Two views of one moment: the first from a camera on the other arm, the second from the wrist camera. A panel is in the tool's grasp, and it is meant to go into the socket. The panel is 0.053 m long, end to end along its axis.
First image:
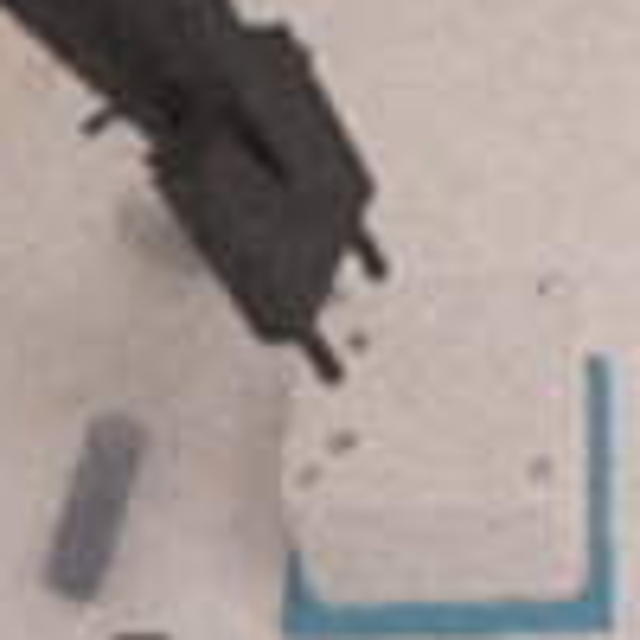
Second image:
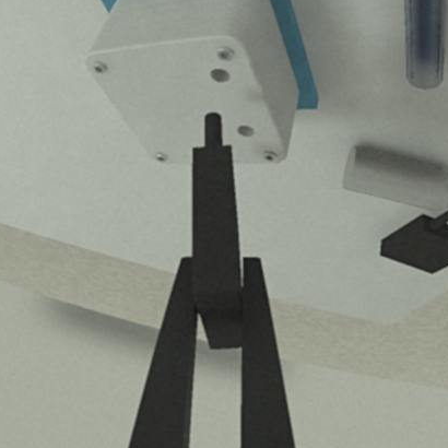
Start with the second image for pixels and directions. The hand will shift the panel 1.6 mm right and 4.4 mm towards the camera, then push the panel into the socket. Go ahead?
Not yet. Swing the panel's back end 13° left and 8° away from the camera, pivoting on its tip. Turn it 15° counterclockwise, as seen from its back end. Then make that move, and push it straight in.
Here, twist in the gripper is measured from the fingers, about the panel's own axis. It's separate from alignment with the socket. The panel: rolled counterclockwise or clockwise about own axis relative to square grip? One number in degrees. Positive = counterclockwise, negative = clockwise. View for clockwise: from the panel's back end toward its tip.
1
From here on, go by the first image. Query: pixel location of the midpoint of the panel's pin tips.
[358, 325]
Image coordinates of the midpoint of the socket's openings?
[348, 390]
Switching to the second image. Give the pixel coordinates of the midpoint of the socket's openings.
[233, 105]
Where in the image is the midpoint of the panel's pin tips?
[216, 146]
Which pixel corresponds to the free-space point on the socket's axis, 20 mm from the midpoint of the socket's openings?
[218, 161]
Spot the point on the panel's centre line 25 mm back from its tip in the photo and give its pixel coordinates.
[218, 221]
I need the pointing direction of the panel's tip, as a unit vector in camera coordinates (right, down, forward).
[-0.06, -0.82, 0.58]
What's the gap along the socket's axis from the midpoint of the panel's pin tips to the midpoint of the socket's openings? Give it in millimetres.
12.5 mm
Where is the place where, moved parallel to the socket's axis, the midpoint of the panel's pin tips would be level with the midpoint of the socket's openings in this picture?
[226, 112]
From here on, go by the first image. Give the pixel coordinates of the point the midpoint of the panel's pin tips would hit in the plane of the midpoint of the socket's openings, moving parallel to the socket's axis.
[369, 376]
